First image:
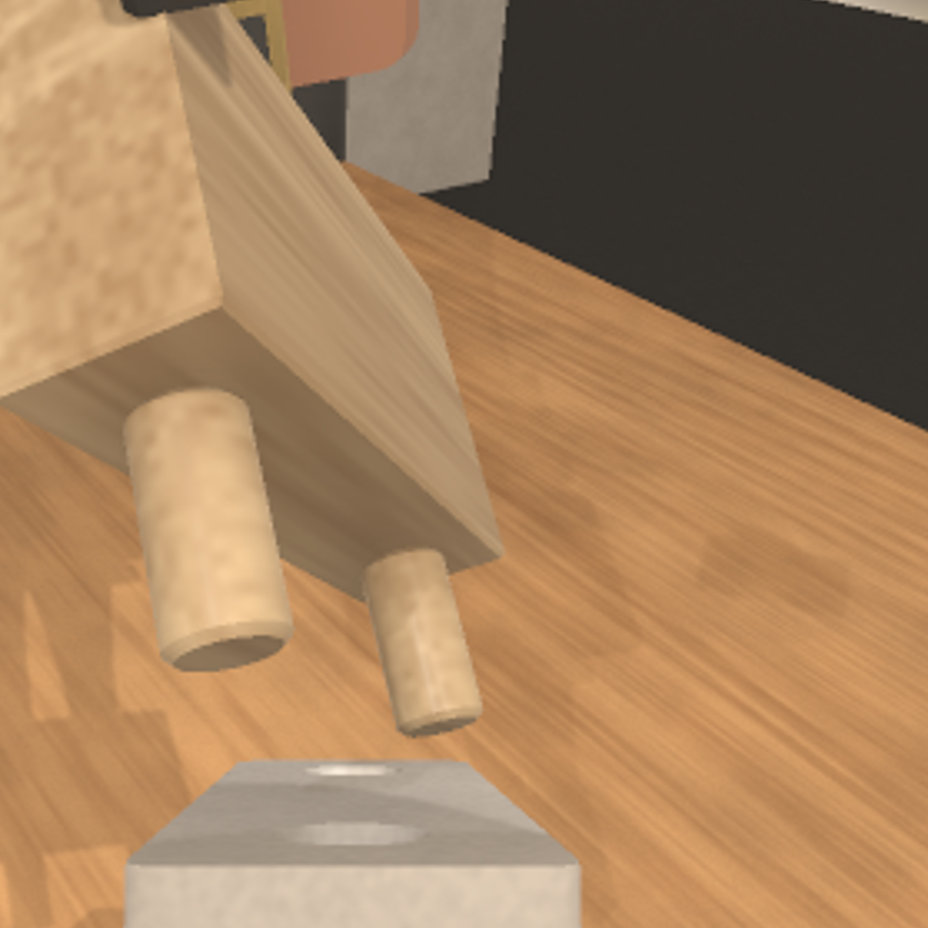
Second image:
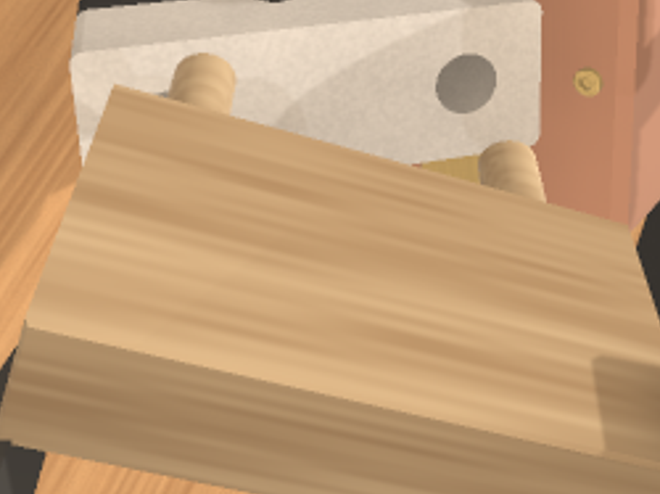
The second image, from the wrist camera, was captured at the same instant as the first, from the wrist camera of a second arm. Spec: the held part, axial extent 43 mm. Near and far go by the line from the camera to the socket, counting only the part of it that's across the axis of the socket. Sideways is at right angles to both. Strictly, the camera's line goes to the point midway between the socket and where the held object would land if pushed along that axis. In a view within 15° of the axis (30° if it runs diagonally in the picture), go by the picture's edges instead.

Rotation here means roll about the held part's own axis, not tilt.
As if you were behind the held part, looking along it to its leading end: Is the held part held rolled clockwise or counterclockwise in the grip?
Clockwise

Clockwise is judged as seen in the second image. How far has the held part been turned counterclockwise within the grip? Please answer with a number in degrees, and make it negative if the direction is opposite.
-20

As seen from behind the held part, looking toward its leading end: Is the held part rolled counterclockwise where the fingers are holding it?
No

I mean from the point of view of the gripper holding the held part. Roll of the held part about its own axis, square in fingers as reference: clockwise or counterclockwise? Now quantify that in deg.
20° clockwise
